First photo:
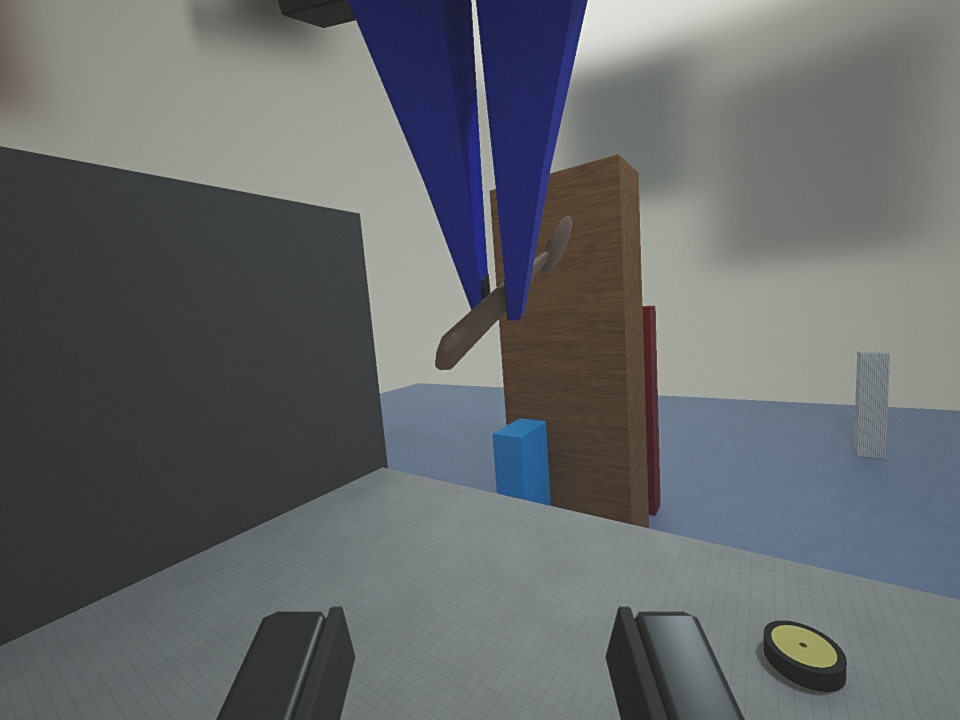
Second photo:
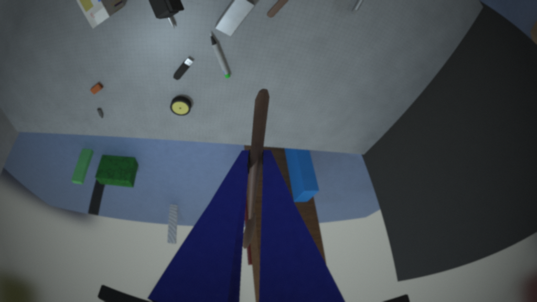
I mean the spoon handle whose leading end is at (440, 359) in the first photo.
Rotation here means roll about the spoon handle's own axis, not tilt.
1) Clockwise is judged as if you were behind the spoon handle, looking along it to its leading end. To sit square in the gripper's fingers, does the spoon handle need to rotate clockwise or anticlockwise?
clockwise
